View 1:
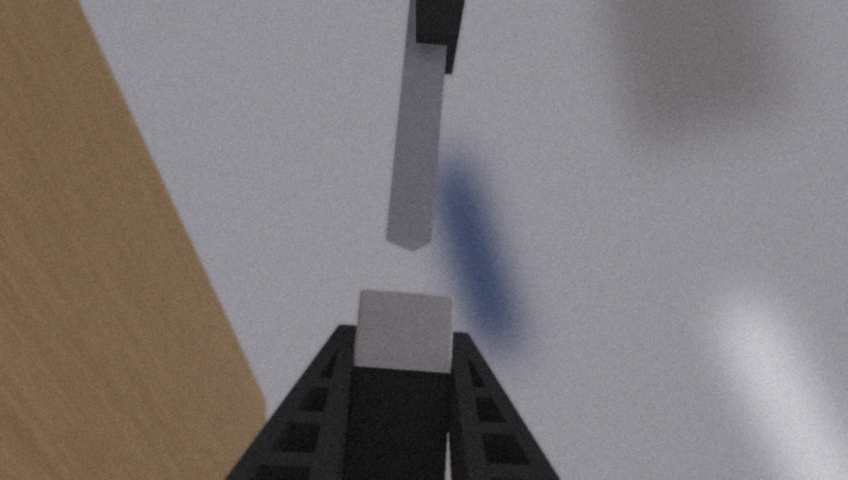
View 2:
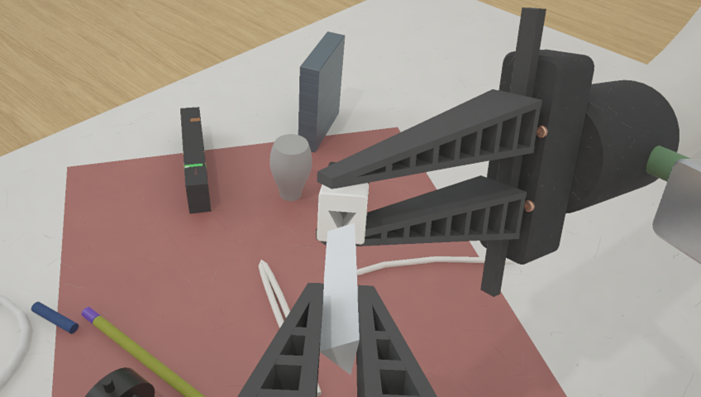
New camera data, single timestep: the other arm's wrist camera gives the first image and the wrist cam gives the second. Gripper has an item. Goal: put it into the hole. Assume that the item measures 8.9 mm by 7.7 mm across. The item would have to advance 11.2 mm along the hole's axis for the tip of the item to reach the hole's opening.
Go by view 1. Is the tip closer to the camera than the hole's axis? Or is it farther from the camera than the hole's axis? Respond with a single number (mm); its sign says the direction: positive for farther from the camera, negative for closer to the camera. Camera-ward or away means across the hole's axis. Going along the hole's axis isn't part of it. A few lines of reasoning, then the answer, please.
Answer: View 1: tip at (409, 245), hole at (406, 302)
View 2: tip at (343, 234), hole at (341, 219)
Let g be the gap along the axis, d the offset away from view 1's camera, and s the offset to the right in view 1
s ≈ -0.3 mm
In view 1 it looks 11.2 mm out along the axis: 0.97 g - 0.25 d = 11.2
In view 2 it looks 1.5 mm across the axis (right is positive): -0.99 d - 0.11 s = 1.5
Solving: g = 11.2 mm, d = -1.5 mm
Answer: -1.5
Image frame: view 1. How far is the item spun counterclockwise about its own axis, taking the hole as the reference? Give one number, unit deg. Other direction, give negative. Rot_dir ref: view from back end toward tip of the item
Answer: 22
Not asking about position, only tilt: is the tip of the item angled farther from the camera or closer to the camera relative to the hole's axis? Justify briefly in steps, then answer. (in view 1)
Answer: Tip at (409, 245)
30 mm back along its center line: (422, 106)
If it were straight, that would be at (420, 111)
The difference has a component of 4.9 px closer to the camera
At about 2.47 px/mm, that's 4.9 / 2.47 = 2.0 mm
Its back end leans asin(2.0 / 30) = 4° that way, so its tip points farther from the camera
Answer: Farther
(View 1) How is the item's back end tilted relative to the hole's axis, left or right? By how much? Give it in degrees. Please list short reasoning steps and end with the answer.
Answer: Tip at (409, 245)
30 mm back along its center line: (422, 106)
If it were straight, that would be at (420, 111)
The difference has a component of 1.5 px right
At about 4.78 px/mm, that's 1.5 / 4.78 = 0.3 mm
Its back end leans asin(0.3 / 30) = 1° that way, so its tip points left
Answer: Right, 1°
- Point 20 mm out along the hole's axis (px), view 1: (414, 206)
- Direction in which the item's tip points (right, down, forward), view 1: [-0.08, 0.96, -0.28]
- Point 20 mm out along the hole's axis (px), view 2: (336, 245)
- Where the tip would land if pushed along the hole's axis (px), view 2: (346, 220)
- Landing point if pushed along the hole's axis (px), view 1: (405, 300)
